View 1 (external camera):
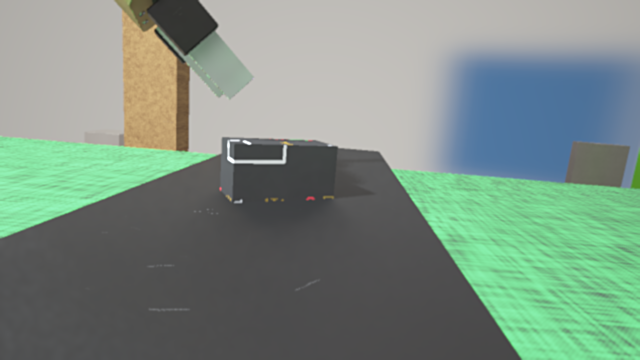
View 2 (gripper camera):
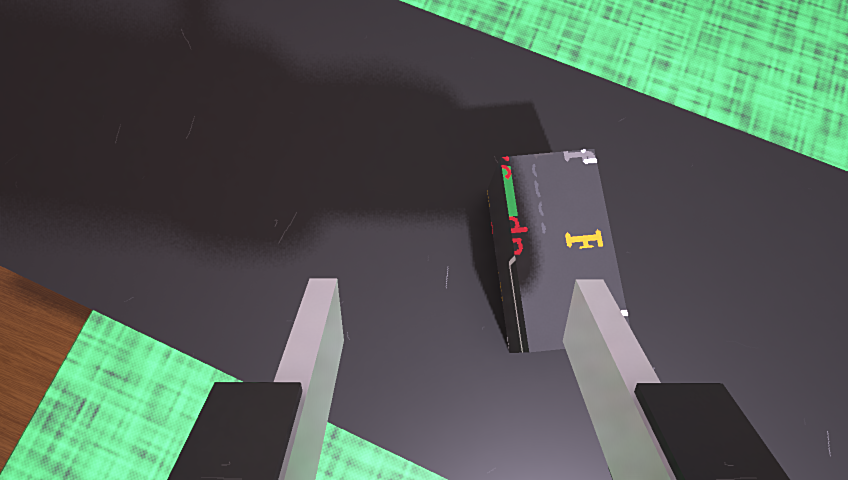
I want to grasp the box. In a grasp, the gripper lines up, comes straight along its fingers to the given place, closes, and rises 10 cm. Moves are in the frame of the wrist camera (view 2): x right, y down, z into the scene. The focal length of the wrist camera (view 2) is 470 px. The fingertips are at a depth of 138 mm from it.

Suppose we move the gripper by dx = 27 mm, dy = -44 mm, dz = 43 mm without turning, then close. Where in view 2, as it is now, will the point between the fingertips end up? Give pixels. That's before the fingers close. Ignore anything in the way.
(517, 179)

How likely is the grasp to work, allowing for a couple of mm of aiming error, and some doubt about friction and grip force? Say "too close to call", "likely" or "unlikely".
too close to call

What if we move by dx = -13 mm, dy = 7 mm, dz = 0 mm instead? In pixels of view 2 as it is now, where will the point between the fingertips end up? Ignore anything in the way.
(412, 333)

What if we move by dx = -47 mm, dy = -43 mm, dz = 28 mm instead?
(316, 176)
